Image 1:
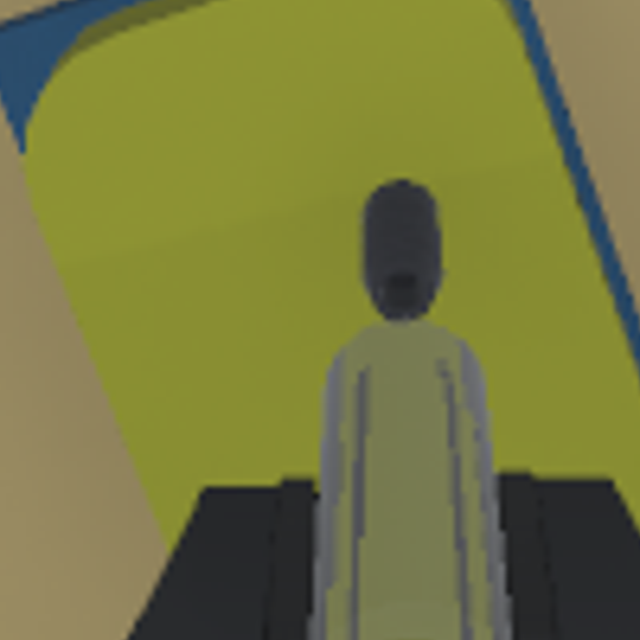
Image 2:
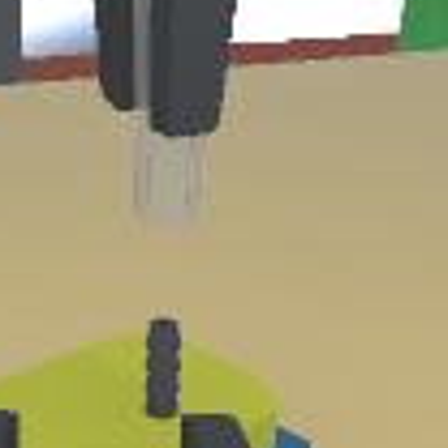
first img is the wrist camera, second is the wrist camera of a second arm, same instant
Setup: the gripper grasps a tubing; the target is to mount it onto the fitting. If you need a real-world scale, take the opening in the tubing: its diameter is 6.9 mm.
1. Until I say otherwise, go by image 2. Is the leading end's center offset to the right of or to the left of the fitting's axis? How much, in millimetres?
0.0 mm
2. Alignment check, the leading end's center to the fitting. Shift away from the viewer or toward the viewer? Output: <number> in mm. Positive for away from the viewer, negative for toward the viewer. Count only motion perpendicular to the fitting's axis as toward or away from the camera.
0.0
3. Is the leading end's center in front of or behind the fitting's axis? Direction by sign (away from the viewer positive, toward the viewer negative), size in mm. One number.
0.0
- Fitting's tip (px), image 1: (402,291)
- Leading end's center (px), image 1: (405,393)
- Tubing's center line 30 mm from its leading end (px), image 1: (410,598)
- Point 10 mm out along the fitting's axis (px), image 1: (403,340)
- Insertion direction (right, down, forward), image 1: [-0.03, -0.19, 0.98]
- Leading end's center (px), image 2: (167,217)
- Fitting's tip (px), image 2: (164,323)
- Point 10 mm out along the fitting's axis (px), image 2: (165,271)
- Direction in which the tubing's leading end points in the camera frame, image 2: [-0.02, 0.89, 0.45]
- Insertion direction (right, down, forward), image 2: [-0.02, 0.89, 0.45]
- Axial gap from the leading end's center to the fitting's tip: 19.7 mm
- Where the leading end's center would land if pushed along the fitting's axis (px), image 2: (164,323)
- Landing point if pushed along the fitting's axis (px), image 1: (402,291)
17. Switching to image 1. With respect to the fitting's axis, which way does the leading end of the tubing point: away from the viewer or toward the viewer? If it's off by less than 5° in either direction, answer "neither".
neither
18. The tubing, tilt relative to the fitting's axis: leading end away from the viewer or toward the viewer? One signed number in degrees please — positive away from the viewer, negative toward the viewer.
0
